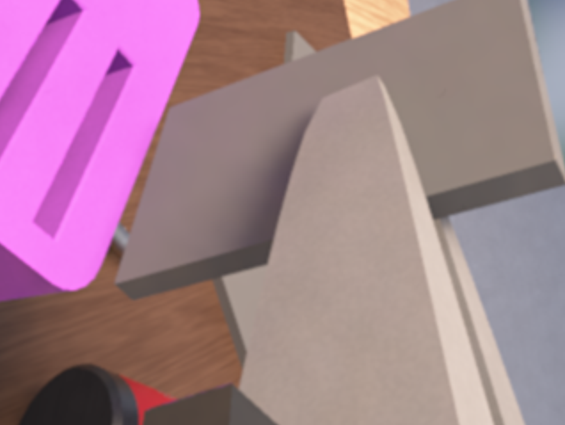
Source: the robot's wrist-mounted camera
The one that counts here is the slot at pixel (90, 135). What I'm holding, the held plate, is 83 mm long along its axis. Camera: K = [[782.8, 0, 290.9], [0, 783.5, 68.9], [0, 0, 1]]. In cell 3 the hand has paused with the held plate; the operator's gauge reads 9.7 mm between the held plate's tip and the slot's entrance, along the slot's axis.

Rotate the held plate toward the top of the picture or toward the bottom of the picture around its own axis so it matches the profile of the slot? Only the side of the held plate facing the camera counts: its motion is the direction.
Down

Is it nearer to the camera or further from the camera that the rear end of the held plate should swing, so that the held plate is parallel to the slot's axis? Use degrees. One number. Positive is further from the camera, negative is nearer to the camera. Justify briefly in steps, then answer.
Tip at (152, 194)
50 mm back along its center line: (366, 124)
If it were straight, that would be at (364, 148)
The difference has a component of 9.8 px further from the camera
At about 2.24 px/mm, that's 9.8 / 2.24 = 4.4 mm
Its rear end leans asin(4.4 / 50) = 5° that way, so its tip points nearer to the camera
Answer: -5

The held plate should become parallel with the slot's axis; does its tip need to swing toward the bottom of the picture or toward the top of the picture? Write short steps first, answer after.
Tip at (152, 194)
50 mm back along its center line: (366, 124)
If it were straight, that would be at (364, 148)
The difference has a component of 22.9 px toward the top of the picture
At about 5.49 px/mm, that's 22.9 / 5.49 = 4.2 mm
Its rear end leans asin(4.2 / 50) = 5° that way, so its tip points toward the bottom of the picture
Answer: Up

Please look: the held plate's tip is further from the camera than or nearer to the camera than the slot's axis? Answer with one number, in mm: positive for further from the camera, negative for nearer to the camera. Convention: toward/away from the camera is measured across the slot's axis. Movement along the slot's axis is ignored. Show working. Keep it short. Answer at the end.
Tip at (152, 194), slot at (90, 135)
Gap along the axis ≈ 9.7 mm
Pushed straight in, it lands at (118, 202)
Its miss has a component of 12.0 px further from the camera
Scale that way ≈ 3.27 px/mm
Offset = 12.0 / 3.27 = 3.7 mm
Answer: 3.7

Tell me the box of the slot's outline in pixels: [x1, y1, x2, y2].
[34, 47, 135, 239]

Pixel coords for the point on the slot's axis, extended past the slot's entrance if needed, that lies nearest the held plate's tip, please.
(124, 125)
